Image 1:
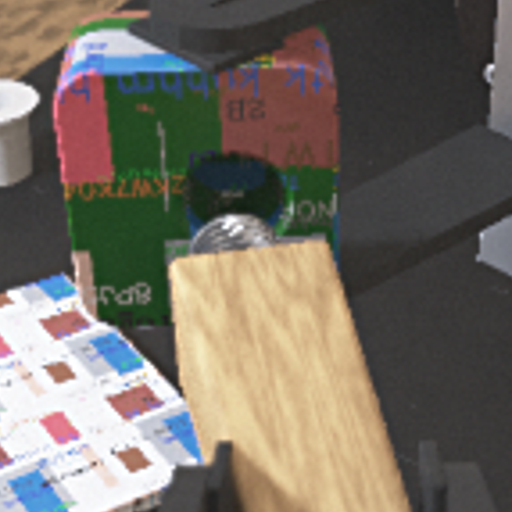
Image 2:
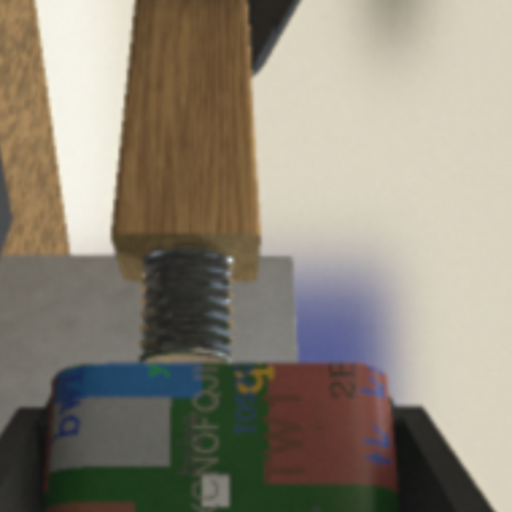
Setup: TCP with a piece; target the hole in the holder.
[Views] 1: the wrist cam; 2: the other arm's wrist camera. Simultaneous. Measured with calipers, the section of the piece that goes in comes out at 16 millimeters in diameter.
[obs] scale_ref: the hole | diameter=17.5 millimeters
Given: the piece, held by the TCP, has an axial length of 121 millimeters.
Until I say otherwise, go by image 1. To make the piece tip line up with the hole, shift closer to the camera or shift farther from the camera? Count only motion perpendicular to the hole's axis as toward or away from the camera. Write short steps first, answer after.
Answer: Image 1: tip at (234,252), hole at (233,204)
Image 2: tip at (185,365), hole at (218,403)
Let g be the gap along the axis, d the offset away from image 1's camera, and s the offset to the right in image 1
s ≈ 0.0 mm
In image 1 it looks 8.1 mm out along the axis: 0.52 g + 0.85 d = 8.1
In image 2 it looks 6.2 mm out along the axis: 0.94 g - 0.01 d + 0.34 s = 6.2
Solving: g = 6.7 mm, d = 5.5 mm
Answer: closer
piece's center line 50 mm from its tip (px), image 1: (292,446)
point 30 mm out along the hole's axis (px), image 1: (235,308)
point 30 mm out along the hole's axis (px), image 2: (217,241)
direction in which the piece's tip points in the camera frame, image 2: [-0.02, 0.94, -0.34]
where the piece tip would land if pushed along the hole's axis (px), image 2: (185,404)
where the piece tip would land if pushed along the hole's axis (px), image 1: (233,231)
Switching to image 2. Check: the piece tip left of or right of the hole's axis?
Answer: left
